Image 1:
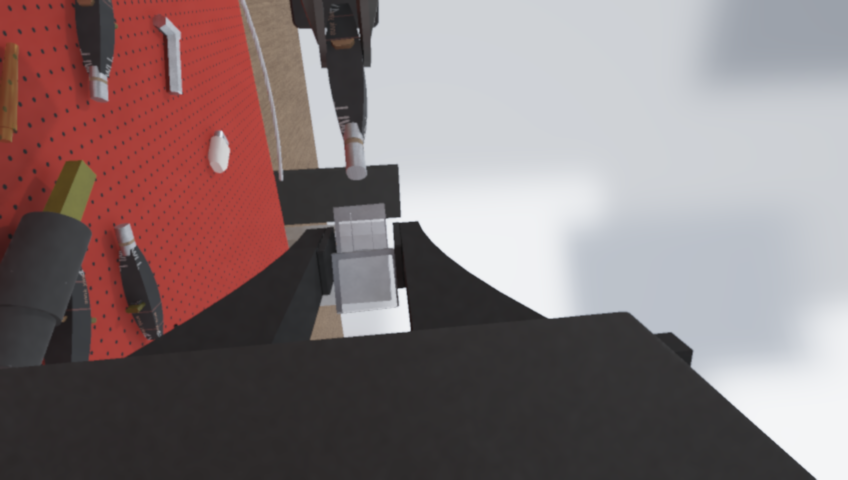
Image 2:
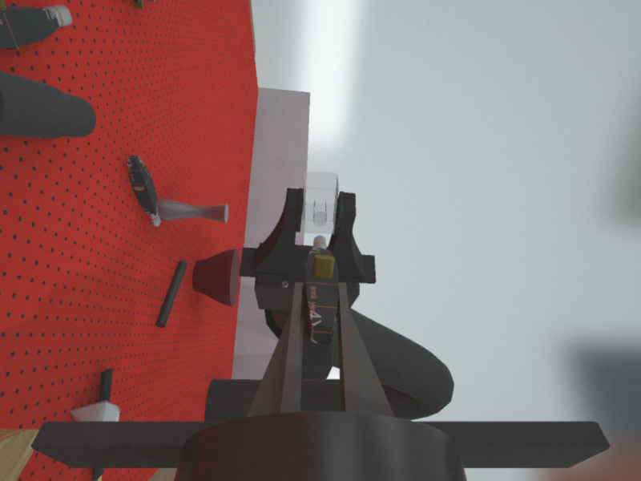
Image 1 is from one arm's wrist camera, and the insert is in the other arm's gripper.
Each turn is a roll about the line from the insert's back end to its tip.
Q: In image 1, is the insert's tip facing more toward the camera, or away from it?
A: Toward
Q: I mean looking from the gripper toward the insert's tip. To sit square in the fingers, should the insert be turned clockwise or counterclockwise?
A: Counterclockwise
